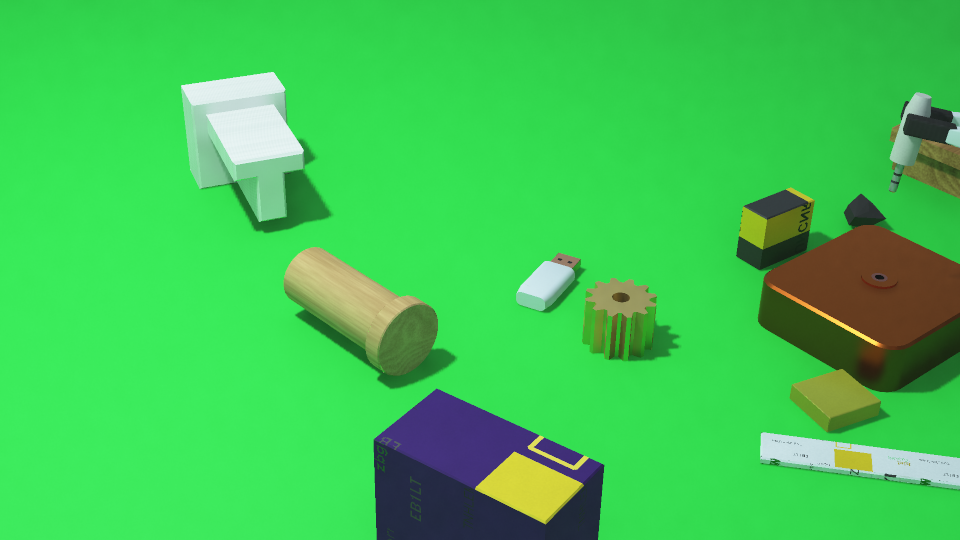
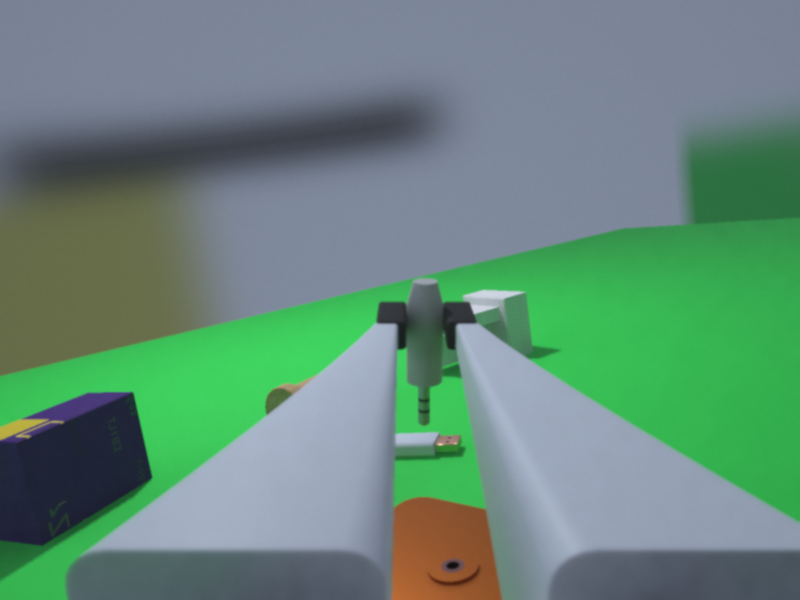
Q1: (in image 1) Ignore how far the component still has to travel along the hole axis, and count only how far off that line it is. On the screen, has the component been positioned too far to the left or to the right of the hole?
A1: It has been positioned too far to the left.

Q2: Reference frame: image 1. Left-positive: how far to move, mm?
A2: -2.1 mm

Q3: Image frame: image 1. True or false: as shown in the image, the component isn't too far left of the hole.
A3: False

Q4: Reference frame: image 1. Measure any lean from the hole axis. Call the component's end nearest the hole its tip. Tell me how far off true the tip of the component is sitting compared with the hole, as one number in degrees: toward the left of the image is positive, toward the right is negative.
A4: 6°

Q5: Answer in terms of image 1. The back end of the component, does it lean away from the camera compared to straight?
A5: Yes

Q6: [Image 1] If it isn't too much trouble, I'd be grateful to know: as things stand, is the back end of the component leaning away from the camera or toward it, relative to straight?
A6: Away

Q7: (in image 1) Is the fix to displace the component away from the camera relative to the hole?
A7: Yes

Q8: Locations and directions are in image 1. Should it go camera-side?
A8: No.

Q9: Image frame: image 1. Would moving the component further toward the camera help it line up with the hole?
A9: No
